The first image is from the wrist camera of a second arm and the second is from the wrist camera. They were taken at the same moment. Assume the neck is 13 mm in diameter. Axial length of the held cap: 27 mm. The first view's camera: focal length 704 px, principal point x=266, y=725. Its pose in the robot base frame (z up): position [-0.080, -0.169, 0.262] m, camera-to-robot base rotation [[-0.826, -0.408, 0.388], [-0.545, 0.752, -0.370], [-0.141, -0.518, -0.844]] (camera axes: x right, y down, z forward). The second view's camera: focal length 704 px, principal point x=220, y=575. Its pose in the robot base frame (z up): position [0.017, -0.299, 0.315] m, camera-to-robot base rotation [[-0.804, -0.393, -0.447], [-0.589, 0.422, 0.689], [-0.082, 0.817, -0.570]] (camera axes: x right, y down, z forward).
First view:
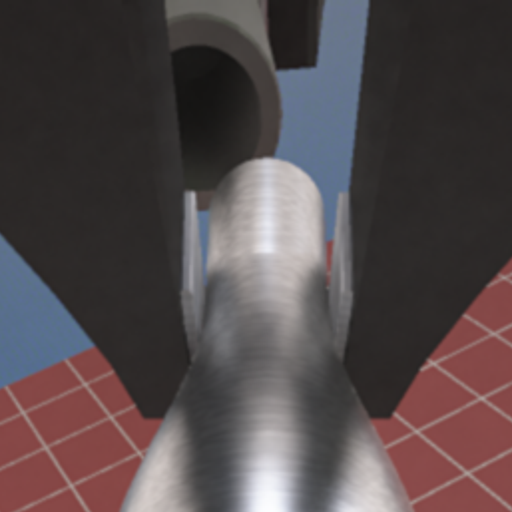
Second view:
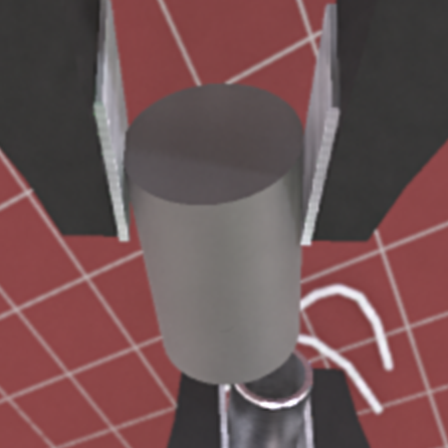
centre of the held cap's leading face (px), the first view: x=199, y=124
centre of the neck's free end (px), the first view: x=266, y=221
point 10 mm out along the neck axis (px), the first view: x=266, y=163
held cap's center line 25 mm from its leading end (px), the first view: x=178, y=4
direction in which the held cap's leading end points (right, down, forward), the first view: [0.14, 0.92, -0.36]
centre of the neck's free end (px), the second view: x=272, y=372
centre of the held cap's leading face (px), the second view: x=230, y=331
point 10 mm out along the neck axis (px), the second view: x=281, y=326
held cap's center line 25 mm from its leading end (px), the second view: x=213, y=163
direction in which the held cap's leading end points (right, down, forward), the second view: [0.09, 0.41, 0.91]
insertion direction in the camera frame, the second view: [-0.06, 0.41, 0.91]
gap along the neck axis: 12.0 mm
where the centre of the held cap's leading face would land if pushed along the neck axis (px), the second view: x=225, y=386
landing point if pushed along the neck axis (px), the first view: x=196, y=194
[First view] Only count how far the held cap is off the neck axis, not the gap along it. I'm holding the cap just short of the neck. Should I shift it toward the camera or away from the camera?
I should shift it away from the camera.
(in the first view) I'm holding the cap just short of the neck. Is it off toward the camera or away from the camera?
It's off toward the camera.
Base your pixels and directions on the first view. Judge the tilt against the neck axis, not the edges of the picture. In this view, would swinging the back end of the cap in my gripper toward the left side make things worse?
Yes
